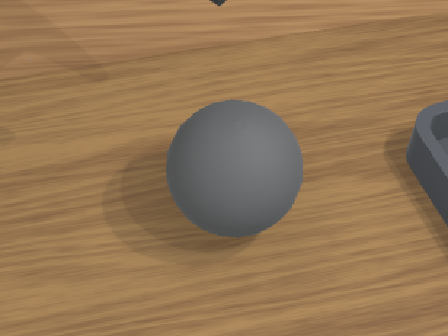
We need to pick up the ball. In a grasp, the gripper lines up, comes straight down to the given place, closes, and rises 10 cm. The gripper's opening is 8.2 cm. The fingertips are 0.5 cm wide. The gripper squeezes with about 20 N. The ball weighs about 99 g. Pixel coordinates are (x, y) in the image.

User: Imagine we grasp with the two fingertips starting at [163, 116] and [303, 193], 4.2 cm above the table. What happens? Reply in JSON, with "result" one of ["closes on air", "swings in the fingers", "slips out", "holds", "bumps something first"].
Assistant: {"result": "holds"}
